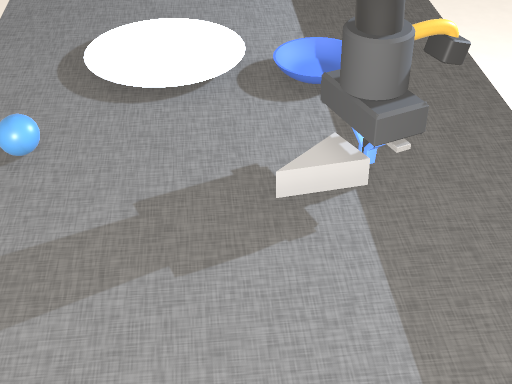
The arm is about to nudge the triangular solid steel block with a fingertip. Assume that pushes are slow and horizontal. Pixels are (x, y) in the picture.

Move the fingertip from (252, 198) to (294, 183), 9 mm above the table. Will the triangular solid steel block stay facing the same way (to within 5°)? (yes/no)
yes
